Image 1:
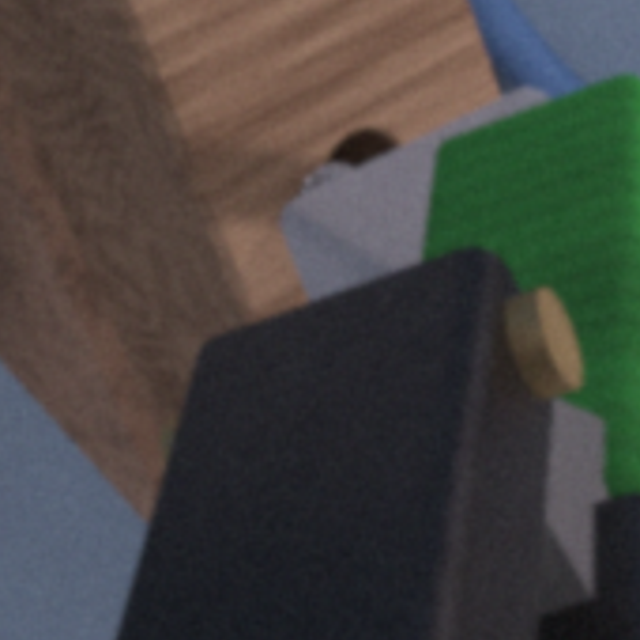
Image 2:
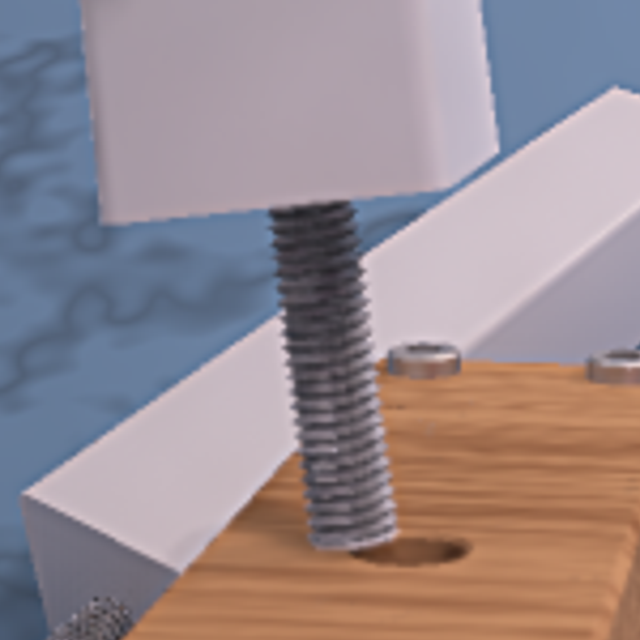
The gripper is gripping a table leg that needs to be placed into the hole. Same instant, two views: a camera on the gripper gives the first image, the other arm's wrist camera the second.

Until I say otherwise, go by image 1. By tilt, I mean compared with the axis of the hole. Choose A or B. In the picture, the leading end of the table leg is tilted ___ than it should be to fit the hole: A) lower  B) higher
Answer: B
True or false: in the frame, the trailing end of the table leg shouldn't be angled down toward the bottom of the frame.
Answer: True
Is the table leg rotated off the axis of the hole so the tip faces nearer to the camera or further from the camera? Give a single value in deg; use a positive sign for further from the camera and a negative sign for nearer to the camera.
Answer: 5
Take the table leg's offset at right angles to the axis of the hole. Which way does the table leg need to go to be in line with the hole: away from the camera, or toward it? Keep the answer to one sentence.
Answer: It needs to go away from the camera.
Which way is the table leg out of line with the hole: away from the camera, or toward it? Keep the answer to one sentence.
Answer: It is out of line toward the camera.
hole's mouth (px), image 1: (366, 175)
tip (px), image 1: (332, 198)
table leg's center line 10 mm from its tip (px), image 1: (382, 229)
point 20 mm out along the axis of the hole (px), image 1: (499, 227)
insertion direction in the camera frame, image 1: [-0.59, -0.26, 0.76]
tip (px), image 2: (354, 539)
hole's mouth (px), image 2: (410, 548)
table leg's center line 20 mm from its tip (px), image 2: (314, 234)
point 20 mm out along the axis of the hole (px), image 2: (408, 242)
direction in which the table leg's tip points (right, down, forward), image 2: [0.09, 0.97, 0.23]
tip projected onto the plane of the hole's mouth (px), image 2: (354, 546)
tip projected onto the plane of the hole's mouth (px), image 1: (329, 196)
